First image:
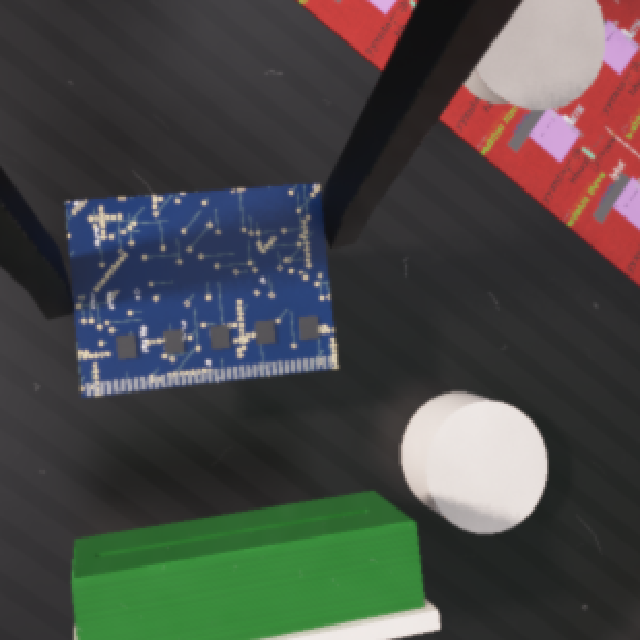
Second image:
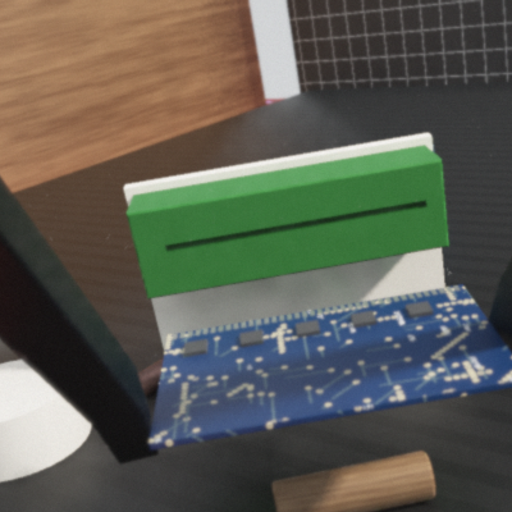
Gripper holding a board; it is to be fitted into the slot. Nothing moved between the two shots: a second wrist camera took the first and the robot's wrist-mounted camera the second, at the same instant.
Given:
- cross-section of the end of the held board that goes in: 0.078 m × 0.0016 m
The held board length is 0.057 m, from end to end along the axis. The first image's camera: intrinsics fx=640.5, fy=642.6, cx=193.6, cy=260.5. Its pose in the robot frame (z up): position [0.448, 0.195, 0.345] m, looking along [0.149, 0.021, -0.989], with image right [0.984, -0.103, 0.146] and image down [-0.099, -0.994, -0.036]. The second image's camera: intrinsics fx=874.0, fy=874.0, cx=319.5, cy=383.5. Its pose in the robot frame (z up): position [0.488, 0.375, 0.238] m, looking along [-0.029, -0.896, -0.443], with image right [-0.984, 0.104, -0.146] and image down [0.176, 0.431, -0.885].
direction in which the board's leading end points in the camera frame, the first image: [0.09, 1.00, -0.02]
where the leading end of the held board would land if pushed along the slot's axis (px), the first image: [227, 517]
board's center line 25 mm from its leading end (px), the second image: [325, 350]

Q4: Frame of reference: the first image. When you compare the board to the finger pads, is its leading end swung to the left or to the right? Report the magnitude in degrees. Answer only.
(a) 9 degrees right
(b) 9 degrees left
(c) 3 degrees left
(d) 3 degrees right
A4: b
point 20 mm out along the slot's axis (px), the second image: [302, 245]
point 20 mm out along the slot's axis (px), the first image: [227, 460]

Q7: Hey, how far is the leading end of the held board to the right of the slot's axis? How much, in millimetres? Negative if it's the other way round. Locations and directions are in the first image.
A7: -2
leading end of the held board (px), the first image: [213, 382]
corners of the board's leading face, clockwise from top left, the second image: [174, 333], [456, 285], [456, 290], [175, 339]
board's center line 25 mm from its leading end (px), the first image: [205, 299]
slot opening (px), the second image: [296, 226]
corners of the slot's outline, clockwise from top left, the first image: [98, 553], [361, 509], [365, 512], [98, 556]

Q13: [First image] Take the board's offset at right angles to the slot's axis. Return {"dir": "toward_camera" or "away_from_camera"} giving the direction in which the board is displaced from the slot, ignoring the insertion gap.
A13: {"dir": "away_from_camera"}

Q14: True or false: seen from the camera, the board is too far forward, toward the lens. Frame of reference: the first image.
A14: False
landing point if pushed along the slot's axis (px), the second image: [302, 264]

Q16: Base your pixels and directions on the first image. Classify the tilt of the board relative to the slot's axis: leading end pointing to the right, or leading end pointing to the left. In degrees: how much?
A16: 1 degree left
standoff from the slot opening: 40 mm
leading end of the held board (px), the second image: [316, 312]
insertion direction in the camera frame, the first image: [0.10, 0.99, -0.02]
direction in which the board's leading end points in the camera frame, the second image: [-0.09, -0.43, 0.90]
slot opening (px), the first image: [235, 532]
